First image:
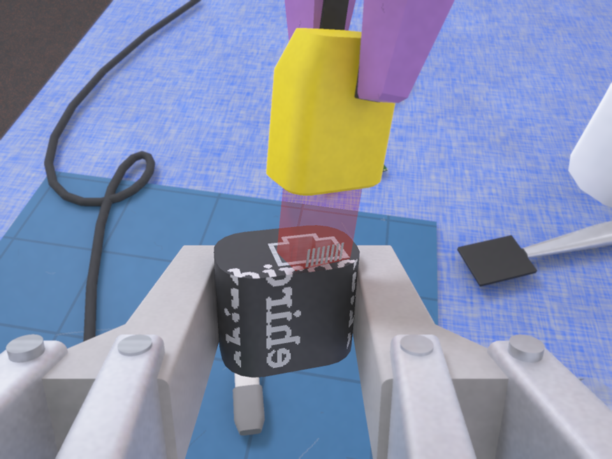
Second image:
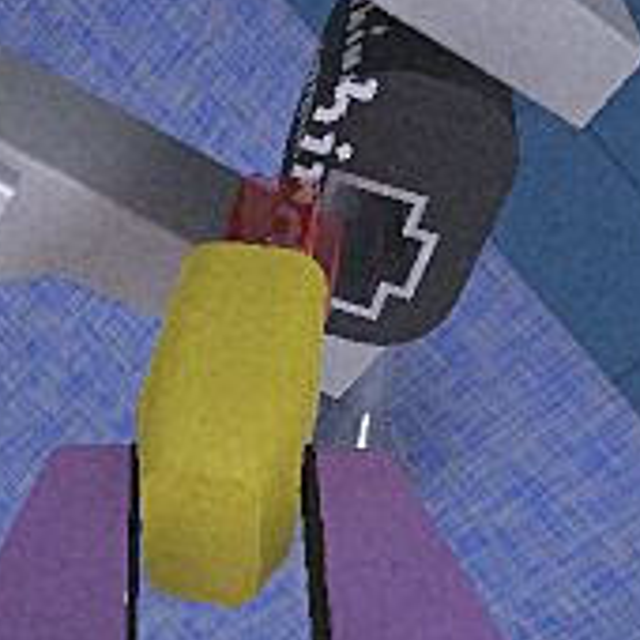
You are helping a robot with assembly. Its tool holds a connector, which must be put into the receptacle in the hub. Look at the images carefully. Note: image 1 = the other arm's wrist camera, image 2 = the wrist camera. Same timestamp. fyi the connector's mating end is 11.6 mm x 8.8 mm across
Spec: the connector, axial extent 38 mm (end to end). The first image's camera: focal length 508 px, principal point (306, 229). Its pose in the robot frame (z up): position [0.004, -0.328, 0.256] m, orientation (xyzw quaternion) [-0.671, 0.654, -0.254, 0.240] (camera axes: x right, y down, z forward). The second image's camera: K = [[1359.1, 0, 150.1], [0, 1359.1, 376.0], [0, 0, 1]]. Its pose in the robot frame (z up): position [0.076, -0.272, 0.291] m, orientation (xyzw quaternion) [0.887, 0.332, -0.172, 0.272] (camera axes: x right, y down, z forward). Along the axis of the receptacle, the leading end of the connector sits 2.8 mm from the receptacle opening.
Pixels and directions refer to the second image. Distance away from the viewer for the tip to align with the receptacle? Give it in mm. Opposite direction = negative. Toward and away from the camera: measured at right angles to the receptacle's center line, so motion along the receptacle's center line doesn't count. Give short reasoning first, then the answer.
The second image: tip at (279, 229), receptacle at (354, 246)
The first image: tip at (313, 256), receptacle at (307, 250)
Let g be the gap along the axis, d the offset away from the second image's camera, and s the offset to the right in the second image
s ≈ -6.9 mm
In the second image it looks -1.0 mm out along the axis: 0.53 g + 0.85 d + 0.04 s = -1.0
In the first image it looks -1.0 mm out along the axis: 0.88 g + 0.23 d + 0.42 s = -1.0
Solving: g = 2.8 mm, d = -2.6 mm
Final answer: 2.6

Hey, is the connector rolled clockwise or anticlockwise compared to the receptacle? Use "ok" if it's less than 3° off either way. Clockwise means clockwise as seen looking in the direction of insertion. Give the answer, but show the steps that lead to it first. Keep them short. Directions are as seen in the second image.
Across its tip, its midline runs from (231, 224) to (328, 234)
Matched to the receptacle, that would run from (233, 214) to (326, 244)
So it's rolled about 14° anticlockwise
Final answer: anticlockwise

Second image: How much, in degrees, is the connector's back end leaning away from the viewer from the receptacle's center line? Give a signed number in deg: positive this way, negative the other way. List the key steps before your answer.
Tip at (279, 229)
30 mm back along its center line: (221, 460)
If it were straight, that would be at (240, 443)
The difference has a component of 20.9 px away from the viewer
At about 10.34 px/mm, that's 20.9 / 10.34 = 2.0 mm
Its back end leans asin(2.0 / 30) = 4° that way, so its tip points toward the viewer
Final answer: 4

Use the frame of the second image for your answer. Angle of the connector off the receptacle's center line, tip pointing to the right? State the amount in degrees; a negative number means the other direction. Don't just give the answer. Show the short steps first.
Tip at (279, 229)
30 mm back along its center line: (221, 460)
If it were straight, that would be at (240, 443)
The difference has a component of 17.1 px to the left
At about 13.69 px/mm, that's 17.1 / 13.69 = 1.2 mm
Its back end leans asin(1.2 / 30) = 2° that way, so its tip points to the right
Final answer: 2

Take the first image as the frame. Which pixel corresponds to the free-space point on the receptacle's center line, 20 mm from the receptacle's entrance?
(311, 152)

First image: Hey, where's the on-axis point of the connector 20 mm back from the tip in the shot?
(327, 150)

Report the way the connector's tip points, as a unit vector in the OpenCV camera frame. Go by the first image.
[-0.11, 0.89, 0.45]

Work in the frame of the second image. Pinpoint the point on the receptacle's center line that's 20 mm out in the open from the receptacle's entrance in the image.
(341, 377)

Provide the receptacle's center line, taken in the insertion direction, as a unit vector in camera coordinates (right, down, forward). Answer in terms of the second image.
[0.17, -0.60, 0.78]

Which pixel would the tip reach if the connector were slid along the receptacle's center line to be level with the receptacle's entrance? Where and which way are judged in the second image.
(282, 213)

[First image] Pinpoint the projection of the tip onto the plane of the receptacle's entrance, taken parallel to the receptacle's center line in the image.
(312, 270)

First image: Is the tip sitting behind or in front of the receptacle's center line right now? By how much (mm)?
7.3 mm in front
